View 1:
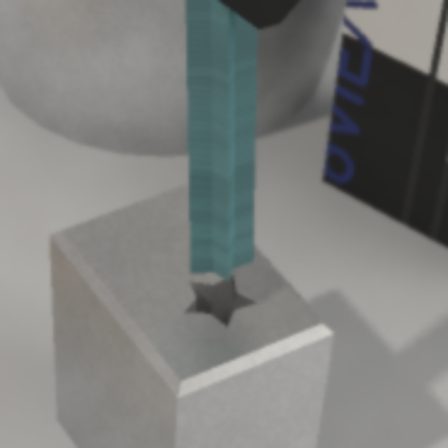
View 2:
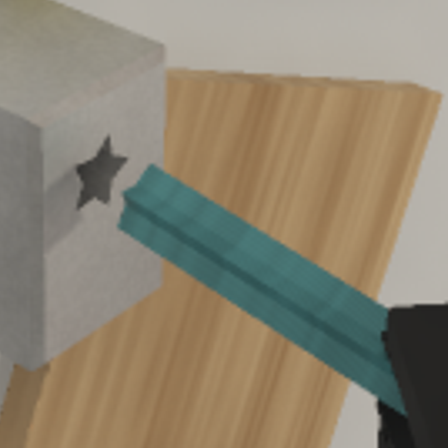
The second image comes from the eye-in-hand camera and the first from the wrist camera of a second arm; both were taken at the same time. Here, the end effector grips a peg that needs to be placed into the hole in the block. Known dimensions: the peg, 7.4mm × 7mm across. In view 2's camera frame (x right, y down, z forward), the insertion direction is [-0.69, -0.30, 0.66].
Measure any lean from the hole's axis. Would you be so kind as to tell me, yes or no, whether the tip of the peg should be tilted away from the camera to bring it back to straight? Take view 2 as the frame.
Yes
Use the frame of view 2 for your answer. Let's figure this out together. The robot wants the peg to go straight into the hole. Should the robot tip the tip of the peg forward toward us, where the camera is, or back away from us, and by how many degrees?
Back away from us, 4.3 degrees.
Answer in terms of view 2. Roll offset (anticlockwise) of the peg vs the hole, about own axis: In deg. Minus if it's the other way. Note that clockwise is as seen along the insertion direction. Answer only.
1.7
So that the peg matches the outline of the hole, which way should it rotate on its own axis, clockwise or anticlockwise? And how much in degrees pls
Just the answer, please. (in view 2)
1.7° clockwise
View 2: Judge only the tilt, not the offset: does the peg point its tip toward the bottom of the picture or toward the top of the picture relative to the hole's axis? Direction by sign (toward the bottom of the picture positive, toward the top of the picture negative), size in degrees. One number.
-6.1
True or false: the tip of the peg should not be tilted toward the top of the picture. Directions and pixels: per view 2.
True
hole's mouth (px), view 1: [218, 299]
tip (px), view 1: [219, 263]
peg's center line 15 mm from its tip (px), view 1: [219, 143]
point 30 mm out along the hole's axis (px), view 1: [234, 72]
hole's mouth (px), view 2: [99, 175]
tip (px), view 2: [137, 195]
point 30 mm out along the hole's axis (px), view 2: [347, 293]
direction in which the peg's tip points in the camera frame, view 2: [-0.68, -0.42, 0.60]
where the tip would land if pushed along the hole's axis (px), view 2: [99, 177]
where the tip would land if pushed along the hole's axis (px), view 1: [216, 298]
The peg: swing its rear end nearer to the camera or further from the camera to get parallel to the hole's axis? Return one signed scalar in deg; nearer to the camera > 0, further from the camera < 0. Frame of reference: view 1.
6.5
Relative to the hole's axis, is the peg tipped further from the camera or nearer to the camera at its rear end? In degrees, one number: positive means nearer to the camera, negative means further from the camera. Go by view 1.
-6.5
